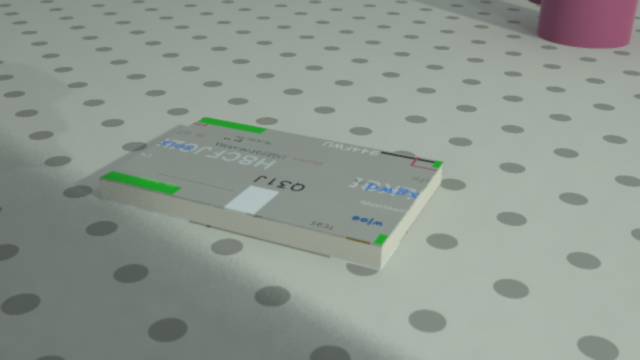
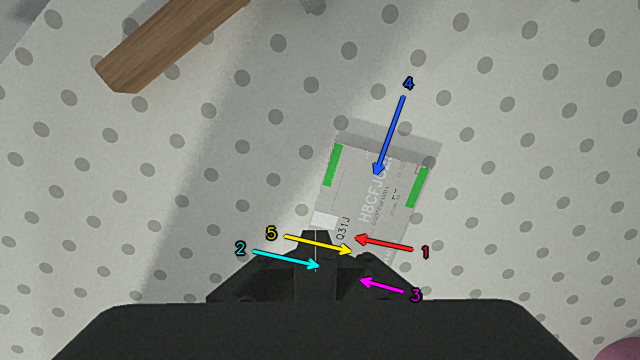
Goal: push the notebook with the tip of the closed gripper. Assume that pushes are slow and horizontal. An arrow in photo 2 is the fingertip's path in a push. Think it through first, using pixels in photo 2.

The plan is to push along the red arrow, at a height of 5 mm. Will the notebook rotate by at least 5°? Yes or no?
Center of mass: [357, 221]
Path: [411, 249] to [357, 238]
Looking along the push, its line passes 17 mm left of the center of mass.
Pushing on the left turns it clockwise.
Answer: Yes
